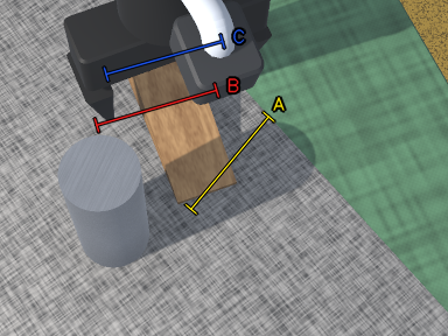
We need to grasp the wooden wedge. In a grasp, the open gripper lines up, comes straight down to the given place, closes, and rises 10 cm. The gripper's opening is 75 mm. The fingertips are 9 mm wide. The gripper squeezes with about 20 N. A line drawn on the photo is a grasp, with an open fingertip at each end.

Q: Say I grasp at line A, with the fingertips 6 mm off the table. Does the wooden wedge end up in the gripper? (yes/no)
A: no
